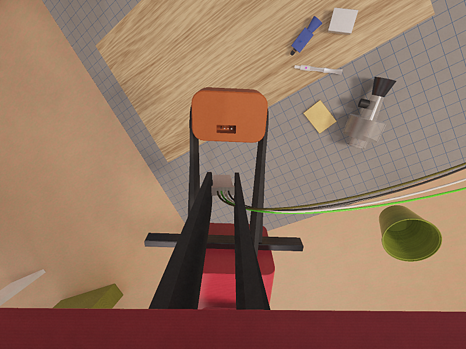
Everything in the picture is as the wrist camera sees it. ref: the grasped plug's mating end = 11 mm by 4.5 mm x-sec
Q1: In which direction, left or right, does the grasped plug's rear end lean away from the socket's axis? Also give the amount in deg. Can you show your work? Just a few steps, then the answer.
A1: Leading end at (221, 177)
10 mm back along its center line: (222, 185)
If it were straight, that would be at (220, 185)
The difference has a component of 1.4 px right
At about 1.75 px/mm, that's 1.4 / 1.75 = 0.8 mm
Its rear end leans asin(0.8 / 10) = 5° that way, so its leading end points left
Final answer: Right, 5°
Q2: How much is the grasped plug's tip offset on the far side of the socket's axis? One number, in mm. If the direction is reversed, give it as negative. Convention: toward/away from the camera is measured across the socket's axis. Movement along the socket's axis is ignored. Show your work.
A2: Leading end at (221, 177), socket at (226, 129)
Gap along the axis ≈ 1.7 mm
Pushed straight in, it lands at (221, 176)
Its miss has a component of 47.7 px away from the camera
Scale that way ≈ 1.6 px/mm
Offset = 47.7 / 1.6 = 29.8 mm
Final answer: 29.8
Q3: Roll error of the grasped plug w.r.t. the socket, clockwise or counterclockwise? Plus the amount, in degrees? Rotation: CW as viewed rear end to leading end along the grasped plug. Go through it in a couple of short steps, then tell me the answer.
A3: Across its leading end, its midline runs from (212, 178) to (230, 177)
Matched to the socket, that would run from (212, 177) to (230, 177)
So it's rolled about 1° counterclockwise
Final answer: Counterclockwise, 1°
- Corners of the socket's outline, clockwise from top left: (216, 124), (236, 125), (235, 133), (216, 132)
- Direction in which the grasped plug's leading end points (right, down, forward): [-0.09, -0.41, 0.91]
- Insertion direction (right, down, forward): [-0.01, -0.41, 0.91]
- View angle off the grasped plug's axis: 25°
